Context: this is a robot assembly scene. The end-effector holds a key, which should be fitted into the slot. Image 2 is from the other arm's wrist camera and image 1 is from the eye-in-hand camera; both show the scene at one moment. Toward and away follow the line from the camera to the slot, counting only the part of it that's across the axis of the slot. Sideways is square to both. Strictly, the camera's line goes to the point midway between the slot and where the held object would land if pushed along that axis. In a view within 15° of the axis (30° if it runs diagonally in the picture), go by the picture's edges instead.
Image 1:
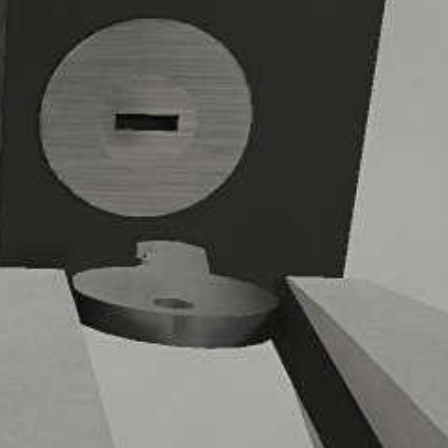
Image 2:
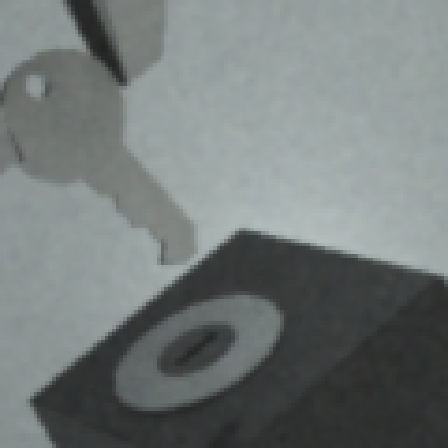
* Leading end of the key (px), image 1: (169, 248)
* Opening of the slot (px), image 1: (146, 122)
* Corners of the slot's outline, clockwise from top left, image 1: (115, 113), (178, 115), (177, 131), (114, 129)
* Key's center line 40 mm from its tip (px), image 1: (172, 329)
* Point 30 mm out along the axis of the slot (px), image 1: (187, 212)
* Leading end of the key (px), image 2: (189, 259)
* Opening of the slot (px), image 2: (196, 349)
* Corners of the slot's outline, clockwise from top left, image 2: (172, 364), (211, 332), (220, 334), (181, 367)
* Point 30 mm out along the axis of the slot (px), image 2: (124, 196)
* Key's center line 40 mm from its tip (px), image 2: (19, 68)
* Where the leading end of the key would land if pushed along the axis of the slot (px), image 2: (235, 358)
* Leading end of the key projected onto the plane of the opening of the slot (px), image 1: (145, 187)
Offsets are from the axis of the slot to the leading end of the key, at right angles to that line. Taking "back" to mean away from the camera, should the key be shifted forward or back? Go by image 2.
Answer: back
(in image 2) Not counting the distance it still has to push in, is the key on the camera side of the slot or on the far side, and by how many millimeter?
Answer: On the camera side, 8.7 mm.
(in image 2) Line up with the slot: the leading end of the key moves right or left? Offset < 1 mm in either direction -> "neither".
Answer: Left
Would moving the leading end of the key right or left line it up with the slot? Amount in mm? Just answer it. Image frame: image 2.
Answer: Left, 5.1 mm
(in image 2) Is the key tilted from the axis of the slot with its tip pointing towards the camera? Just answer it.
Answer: Yes
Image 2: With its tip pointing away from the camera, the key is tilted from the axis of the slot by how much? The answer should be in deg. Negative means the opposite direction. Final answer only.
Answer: -9.9
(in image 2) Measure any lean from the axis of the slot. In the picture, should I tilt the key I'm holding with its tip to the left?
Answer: Yes
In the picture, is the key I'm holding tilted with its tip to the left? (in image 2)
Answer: No
